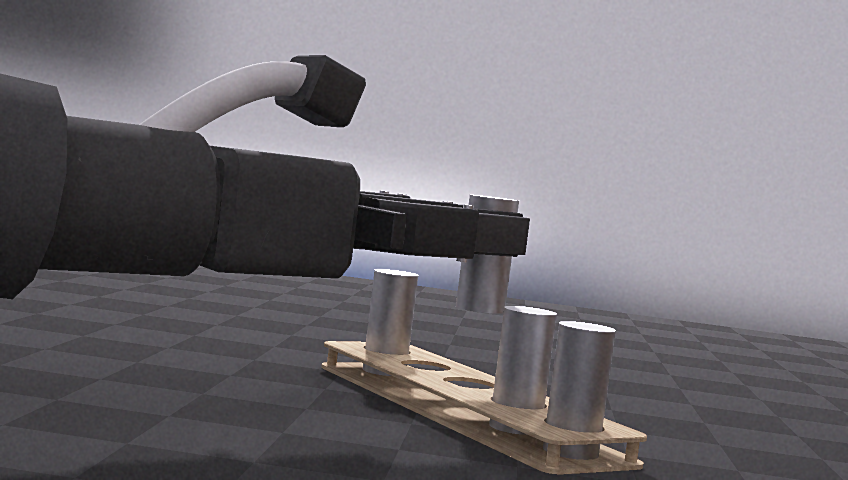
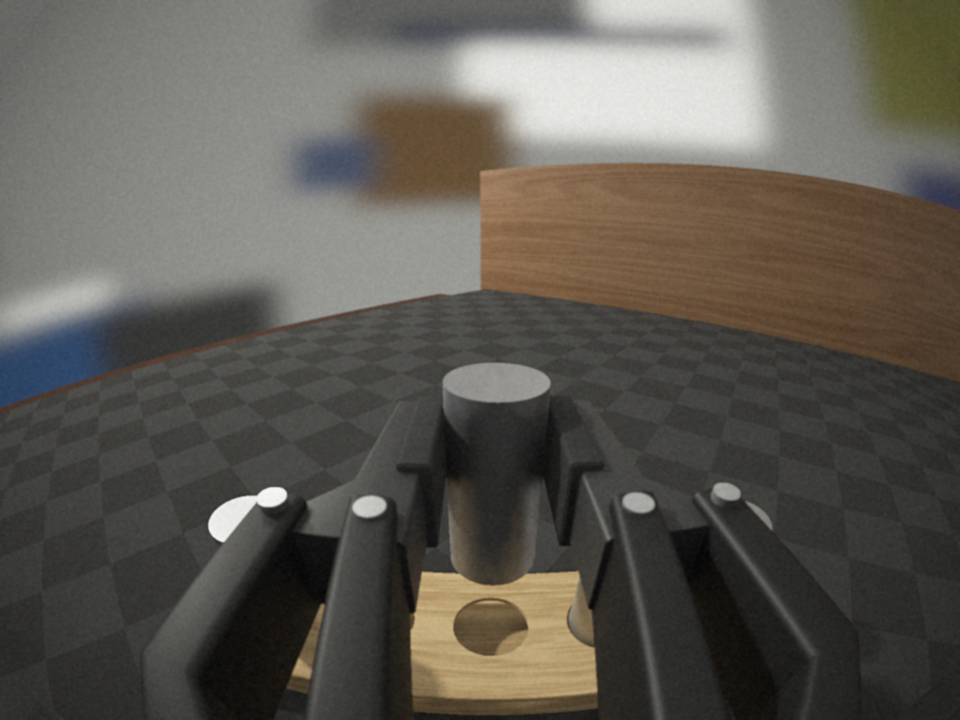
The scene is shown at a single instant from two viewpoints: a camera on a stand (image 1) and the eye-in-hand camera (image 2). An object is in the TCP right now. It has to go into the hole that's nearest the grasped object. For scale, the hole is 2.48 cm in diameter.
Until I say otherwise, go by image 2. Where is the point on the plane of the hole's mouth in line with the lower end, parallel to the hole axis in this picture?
[490, 623]

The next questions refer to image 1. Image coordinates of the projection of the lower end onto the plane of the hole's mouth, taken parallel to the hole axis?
[470, 382]

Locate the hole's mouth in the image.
[469, 382]

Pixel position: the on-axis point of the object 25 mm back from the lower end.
[487, 255]

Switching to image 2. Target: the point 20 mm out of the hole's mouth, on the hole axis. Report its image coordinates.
[492, 589]

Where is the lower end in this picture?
[492, 555]

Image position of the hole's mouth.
[490, 625]

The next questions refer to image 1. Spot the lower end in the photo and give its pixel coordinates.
[480, 309]

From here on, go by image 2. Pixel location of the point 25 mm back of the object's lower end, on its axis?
[494, 483]

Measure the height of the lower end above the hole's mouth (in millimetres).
34.4

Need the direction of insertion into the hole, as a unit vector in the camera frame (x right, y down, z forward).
[0.00, 0.95, 0.32]

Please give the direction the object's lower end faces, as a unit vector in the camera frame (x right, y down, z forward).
[0.00, 0.95, 0.32]

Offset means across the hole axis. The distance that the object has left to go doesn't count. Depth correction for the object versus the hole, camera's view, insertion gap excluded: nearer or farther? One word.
nearer

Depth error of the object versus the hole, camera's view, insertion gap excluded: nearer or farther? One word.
farther

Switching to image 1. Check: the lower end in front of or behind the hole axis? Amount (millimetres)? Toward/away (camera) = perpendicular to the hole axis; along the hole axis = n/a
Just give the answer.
0.6 mm behind

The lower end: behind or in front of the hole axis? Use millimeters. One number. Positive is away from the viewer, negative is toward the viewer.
0.6
